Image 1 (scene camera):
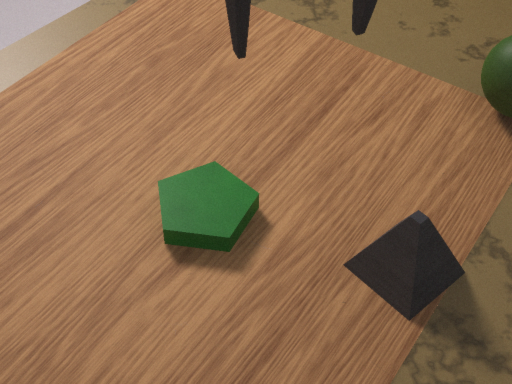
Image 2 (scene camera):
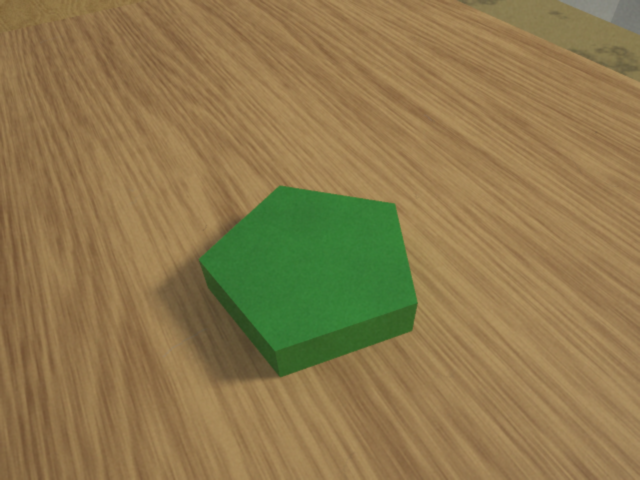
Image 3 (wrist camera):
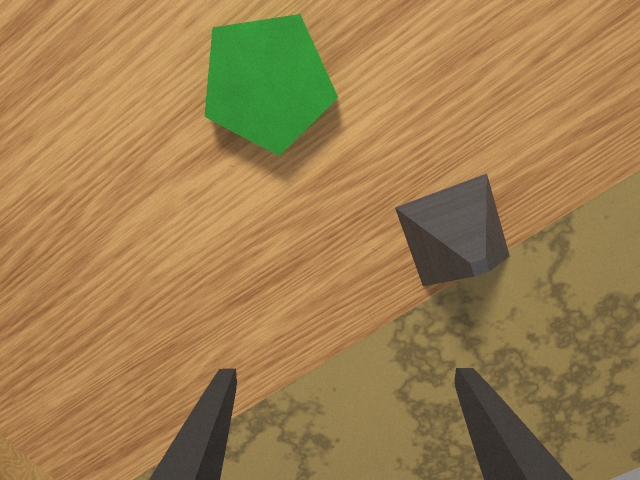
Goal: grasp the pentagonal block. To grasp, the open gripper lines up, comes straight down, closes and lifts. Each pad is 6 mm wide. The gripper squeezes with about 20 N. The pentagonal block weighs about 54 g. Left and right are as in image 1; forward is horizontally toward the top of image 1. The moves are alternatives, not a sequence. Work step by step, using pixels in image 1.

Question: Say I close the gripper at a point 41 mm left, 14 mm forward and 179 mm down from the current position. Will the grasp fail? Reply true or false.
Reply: Open fingertips: (181, 256) and (262, 235)
Their height above the table: 8 mm
Way in: clear.
The fingers overlap it by 8 mm from their tips.
They meet a corner or a slope.
That's too steep for friction to hold.
Answer: true

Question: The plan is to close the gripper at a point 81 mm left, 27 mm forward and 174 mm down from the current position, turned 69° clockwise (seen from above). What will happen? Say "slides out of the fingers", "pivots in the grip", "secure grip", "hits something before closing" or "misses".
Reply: Open fingertips: (142, 202) and (191, 252)
Their height above the table: 12 mm
Way in: clear.
The fingers overlap it by 4 mm from their tips.
They meet a corner or a slope.
That's too steep for friction to hold.
Answer: slides out of the fingers

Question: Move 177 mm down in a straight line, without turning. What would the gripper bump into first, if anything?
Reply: Path of the gripper's tip: (299, 43) to (282, 261)
Height above the table: 186 mm to 9 mm
Nothing is in the way.
Answer: Nothing

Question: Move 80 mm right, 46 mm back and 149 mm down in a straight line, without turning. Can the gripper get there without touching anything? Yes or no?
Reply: Path of the gripper's tip: (299, 43) to (418, 295)
Height above the table: 186 mm to 37 mm
Nothing is in the way.
Answer: Yes
